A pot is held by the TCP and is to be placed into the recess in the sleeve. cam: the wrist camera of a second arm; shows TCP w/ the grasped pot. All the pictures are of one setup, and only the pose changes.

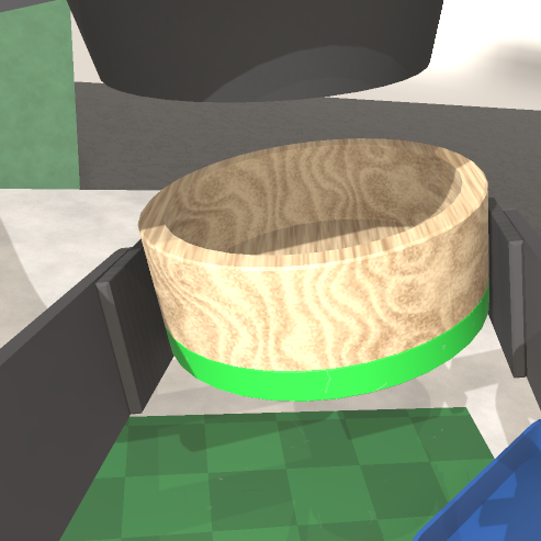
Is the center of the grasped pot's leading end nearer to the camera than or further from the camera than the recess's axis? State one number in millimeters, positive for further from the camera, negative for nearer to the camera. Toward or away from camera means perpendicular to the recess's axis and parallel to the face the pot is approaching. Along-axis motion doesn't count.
-6.0
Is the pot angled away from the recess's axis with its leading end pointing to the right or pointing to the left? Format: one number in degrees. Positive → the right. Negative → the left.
-4
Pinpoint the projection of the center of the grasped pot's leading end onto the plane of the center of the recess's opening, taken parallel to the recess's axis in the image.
(290, 205)
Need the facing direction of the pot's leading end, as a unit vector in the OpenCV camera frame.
[0.02, 0.86, 0.51]
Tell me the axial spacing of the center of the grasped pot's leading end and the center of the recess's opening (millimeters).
23.8 mm

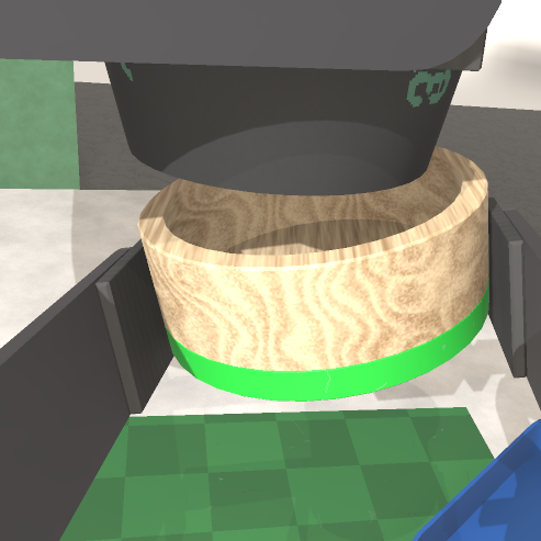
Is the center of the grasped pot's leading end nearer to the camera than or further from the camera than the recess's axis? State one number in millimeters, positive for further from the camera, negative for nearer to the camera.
-1.3
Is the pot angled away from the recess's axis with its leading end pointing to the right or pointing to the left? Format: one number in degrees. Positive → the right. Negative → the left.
-11
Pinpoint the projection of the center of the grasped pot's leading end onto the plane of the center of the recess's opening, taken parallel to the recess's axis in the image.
(290, 196)
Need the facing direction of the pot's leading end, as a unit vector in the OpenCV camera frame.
[-0.10, 0.88, 0.46]
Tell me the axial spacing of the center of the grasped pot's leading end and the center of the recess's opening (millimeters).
8.6 mm

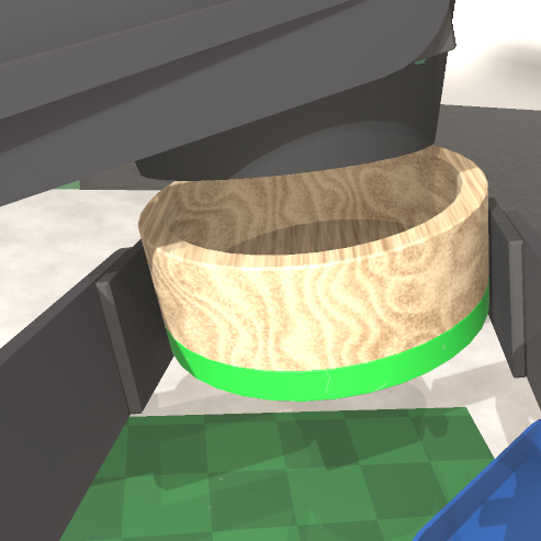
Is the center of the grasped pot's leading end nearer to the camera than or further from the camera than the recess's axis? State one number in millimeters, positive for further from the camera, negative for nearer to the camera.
-1.2
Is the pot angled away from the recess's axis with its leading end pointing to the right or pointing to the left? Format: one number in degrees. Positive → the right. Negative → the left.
-1
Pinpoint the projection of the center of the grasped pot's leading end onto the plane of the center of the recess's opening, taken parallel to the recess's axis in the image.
(295, 195)
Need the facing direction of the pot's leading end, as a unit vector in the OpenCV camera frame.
[0.09, 0.94, 0.34]
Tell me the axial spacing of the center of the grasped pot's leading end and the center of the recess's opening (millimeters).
7.6 mm

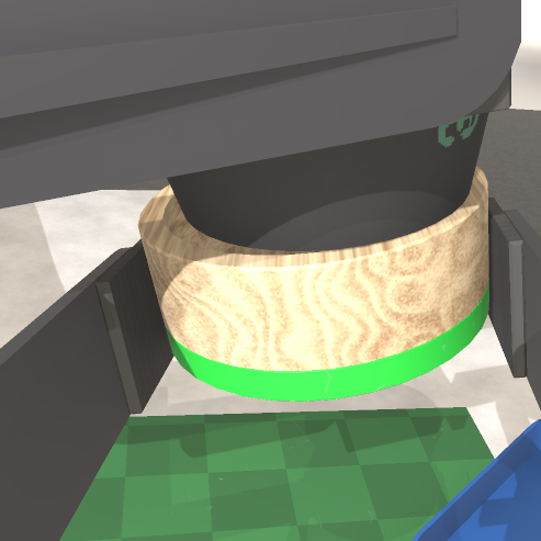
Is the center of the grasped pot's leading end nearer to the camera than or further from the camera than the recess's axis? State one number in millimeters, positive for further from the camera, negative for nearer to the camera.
-2.4
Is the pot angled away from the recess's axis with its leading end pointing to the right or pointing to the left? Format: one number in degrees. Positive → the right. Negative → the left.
-2
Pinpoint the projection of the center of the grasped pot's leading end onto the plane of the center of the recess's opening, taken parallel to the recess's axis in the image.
(327, 193)
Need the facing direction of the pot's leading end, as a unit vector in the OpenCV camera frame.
[0.06, 0.85, 0.52]
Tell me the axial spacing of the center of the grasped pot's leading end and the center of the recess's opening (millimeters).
1.1 mm
